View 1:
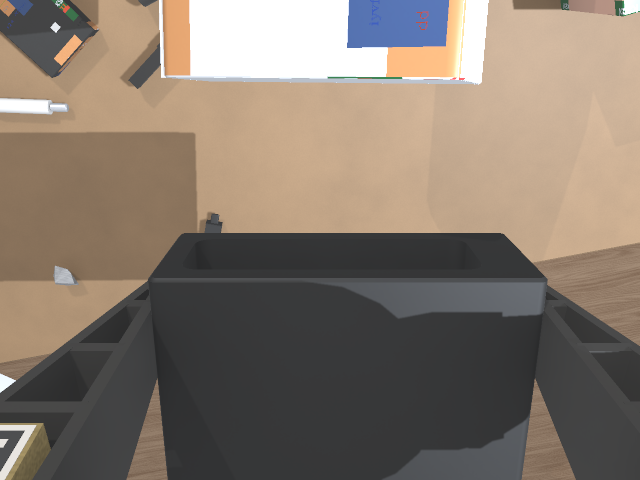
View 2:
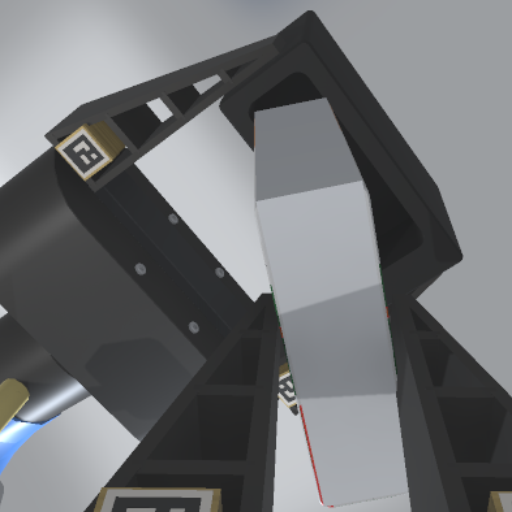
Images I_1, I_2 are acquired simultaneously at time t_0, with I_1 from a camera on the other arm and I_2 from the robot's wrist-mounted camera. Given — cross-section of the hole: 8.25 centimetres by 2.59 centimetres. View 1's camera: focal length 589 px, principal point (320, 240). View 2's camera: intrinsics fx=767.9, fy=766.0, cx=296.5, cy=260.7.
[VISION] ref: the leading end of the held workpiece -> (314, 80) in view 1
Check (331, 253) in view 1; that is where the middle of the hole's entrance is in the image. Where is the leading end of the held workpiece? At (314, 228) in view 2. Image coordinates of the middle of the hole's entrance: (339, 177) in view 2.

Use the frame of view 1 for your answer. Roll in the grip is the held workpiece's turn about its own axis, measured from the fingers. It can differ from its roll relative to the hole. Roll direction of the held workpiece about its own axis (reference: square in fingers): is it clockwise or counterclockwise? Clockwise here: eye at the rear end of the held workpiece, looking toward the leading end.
Counterclockwise
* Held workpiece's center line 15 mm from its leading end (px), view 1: (315, 17)
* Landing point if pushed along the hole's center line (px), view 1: (314, 261)

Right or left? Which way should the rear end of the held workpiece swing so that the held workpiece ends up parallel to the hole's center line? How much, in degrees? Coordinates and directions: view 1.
Left, 2°

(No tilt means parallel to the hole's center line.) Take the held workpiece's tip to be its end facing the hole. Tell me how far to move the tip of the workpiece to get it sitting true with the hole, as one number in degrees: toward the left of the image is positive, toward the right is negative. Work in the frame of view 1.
-2°
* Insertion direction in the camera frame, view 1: [0.00, 0.95, 0.31]

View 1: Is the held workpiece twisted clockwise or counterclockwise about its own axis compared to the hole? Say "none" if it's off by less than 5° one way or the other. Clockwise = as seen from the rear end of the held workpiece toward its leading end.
Clockwise
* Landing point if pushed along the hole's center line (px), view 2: (317, 177)
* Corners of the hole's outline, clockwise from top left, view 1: (197, 239), (463, 239), (485, 269), (178, 269)

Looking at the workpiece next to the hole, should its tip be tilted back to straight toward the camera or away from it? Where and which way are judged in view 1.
Its tip should be tilted back away from the camera.

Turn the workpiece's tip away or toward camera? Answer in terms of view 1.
away
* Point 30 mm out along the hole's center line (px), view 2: (339, 207)

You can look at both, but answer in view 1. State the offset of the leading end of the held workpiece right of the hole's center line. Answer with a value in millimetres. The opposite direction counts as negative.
-4.7

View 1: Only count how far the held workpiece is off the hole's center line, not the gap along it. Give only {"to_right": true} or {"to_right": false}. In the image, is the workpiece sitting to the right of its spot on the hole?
{"to_right": false}
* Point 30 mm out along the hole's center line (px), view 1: (332, 149)

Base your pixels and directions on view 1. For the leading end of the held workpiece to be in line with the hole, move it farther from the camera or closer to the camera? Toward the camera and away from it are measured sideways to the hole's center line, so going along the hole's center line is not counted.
Farther

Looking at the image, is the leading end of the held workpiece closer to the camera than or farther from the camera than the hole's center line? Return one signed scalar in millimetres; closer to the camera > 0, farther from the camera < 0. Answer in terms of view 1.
6.6

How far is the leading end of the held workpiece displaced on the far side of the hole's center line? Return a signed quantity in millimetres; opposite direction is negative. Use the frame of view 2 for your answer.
0.1
